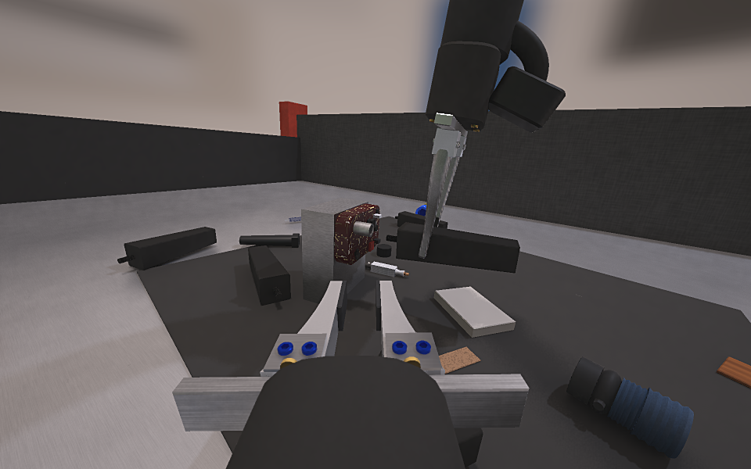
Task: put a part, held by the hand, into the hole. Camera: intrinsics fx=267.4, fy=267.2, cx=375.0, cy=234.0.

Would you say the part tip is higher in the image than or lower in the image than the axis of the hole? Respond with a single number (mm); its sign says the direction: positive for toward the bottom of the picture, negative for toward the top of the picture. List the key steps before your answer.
Tip at (386, 237), hole at (371, 230)
Gap along the axis ≈ 8.3 mm
Pushed straight in, it lands at (378, 236)
Its miss has a component of 4.5 px toward the bottom of the picture
Scale that way ≈ 1.1 px/mm
Offset = 4.5 / 1.1 = 4.1 mm
=> 4.1

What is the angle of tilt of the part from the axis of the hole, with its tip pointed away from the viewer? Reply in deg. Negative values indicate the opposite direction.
0

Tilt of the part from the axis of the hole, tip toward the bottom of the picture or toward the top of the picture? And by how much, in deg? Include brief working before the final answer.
Tip at (386, 237)
50 mm back along its center line: (440, 245)
If it were straight, that would be at (440, 247)
The difference has a component of 2.2 px toward the top of the picture
At about 1.14 px/mm, that's 2.2 / 1.14 = 1.9 mm
Its tail end leans asin(1.9 / 50) = 2° that way, so its tip points toward the bottom of the picture
=> 2° down
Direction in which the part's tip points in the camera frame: [-0.93, -0.13, 0.35]
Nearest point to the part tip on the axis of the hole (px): (380, 232)
